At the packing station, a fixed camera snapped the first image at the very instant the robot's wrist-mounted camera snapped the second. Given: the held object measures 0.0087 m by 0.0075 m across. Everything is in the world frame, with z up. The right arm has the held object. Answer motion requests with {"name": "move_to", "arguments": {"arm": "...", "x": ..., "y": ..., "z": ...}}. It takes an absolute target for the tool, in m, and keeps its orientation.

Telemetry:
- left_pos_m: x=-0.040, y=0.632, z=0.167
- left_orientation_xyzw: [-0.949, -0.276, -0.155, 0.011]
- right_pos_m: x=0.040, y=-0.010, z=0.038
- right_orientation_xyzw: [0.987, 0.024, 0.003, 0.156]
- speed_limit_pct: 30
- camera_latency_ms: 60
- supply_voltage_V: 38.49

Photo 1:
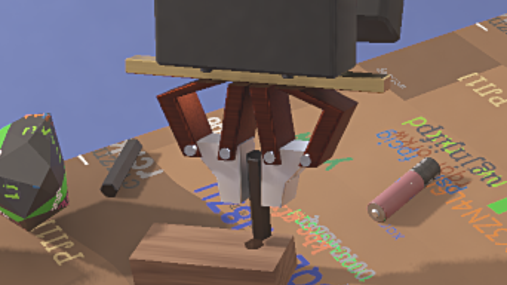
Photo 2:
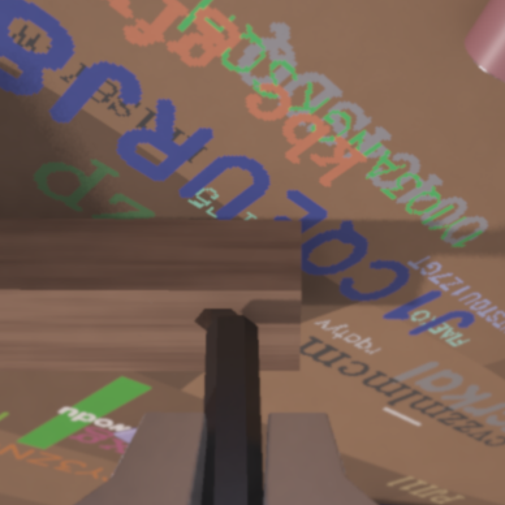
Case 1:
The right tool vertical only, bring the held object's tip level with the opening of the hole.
{"name": "move_to", "arguments": {"arm": "right", "x": 0.040, "y": -0.010, "z": 0.035}}
